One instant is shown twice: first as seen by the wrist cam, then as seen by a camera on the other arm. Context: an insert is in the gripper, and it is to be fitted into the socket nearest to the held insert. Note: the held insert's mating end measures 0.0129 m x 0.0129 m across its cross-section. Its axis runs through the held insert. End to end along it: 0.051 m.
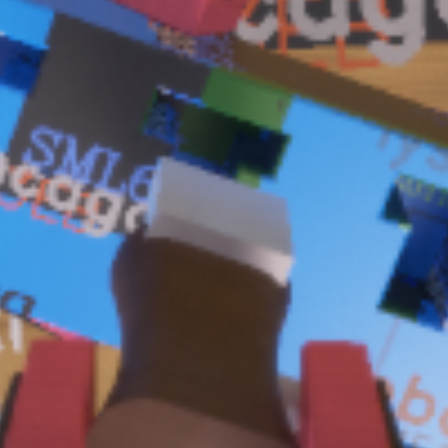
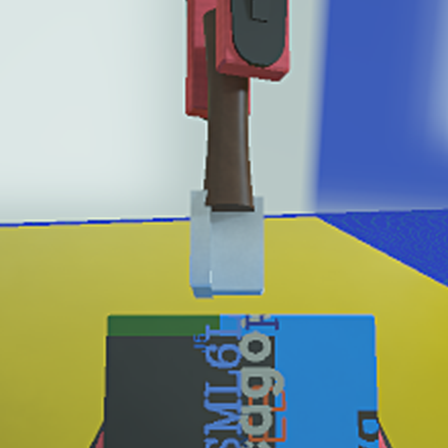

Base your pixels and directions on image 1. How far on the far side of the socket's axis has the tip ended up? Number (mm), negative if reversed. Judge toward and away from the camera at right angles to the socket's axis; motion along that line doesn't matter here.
+2.7
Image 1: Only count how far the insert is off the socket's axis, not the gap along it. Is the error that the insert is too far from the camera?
Yes
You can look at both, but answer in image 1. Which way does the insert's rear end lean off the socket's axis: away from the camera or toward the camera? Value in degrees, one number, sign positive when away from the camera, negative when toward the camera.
0
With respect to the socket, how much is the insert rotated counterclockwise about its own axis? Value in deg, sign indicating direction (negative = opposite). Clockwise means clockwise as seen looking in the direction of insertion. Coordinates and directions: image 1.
0
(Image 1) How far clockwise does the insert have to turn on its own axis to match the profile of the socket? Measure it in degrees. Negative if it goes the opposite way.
0
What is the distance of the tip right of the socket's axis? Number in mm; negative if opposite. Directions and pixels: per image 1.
+0.3
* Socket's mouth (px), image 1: [199, 176]
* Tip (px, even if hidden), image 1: [201, 234]
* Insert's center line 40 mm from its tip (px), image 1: [198, 411]
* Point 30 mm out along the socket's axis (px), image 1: [198, 280]
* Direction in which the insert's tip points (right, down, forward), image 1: [0.00, -0.24, 0.97]
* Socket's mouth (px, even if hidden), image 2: [213, 350]
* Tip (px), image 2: [227, 292]
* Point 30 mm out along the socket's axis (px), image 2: [214, 186]
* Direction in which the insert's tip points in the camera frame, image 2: [0.00, 0.98, -0.19]
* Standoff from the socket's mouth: 10.4 mm
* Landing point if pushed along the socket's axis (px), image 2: [227, 351]
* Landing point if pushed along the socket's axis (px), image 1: [201, 201]
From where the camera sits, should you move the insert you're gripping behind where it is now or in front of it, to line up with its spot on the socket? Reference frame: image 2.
In front
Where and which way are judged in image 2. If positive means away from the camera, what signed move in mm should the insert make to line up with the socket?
-1.1 mm
